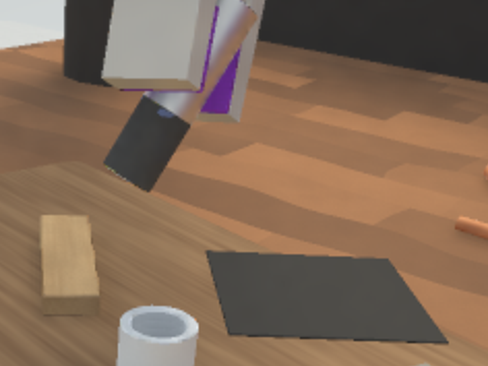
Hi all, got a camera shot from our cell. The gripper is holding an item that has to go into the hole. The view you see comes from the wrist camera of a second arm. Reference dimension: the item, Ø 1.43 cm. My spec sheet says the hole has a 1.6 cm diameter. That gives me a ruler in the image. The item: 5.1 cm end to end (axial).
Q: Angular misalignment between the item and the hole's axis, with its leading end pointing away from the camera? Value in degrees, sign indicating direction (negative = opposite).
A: -16
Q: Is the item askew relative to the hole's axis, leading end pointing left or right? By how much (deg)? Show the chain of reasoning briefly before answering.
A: Leading end at (125, 178)
30 mm back along its center line: (189, 74)
If it were straight, that would be at (133, 57)
The difference has a component of 57.0 px right
At about 4.1 px/mm, that's 57.0 / 4.1 = 13.9 mm
Its back end leans asin(13.9 / 30) = 28° that way, so its leading end points left
Answer: left, 28°
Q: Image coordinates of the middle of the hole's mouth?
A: (159, 323)
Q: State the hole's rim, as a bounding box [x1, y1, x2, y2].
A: [131, 309, 187, 336]
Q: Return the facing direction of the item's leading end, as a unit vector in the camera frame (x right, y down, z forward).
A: [-0.53, 0.82, 0.23]
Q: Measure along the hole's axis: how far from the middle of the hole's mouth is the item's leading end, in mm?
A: 42.6 mm
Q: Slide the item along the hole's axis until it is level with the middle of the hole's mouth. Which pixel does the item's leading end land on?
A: (116, 323)
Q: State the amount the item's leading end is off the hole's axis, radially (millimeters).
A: 12.2 mm
